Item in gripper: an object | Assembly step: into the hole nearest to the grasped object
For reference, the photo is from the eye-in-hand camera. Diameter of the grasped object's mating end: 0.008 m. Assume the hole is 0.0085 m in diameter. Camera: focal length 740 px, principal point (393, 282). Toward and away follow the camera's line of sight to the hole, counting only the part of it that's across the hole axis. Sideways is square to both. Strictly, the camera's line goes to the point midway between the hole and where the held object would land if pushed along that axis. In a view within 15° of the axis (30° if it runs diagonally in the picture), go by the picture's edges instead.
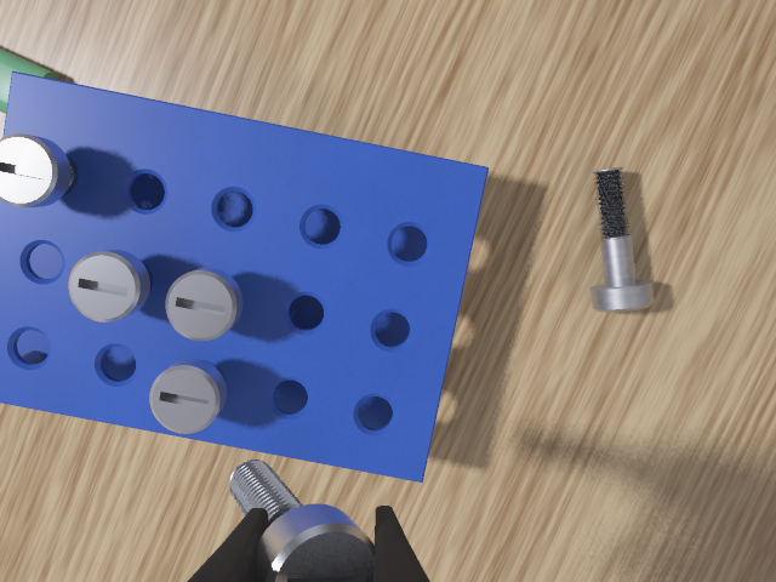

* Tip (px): (251, 481)
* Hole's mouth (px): (289, 398)
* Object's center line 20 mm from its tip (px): (283, 526)
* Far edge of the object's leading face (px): (242, 502)
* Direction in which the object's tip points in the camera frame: [-0.41, -0.09, 0.91]
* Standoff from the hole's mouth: 0.050 m
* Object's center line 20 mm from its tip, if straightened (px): (225, 532)
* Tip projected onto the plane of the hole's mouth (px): (290, 402)
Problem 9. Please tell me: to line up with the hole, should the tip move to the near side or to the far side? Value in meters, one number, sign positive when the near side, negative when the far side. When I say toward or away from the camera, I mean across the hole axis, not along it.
0.001
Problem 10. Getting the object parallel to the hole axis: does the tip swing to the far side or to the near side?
Near side
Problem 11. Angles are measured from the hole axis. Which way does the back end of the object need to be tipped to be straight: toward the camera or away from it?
The back end needs to be tipped away from the camera.
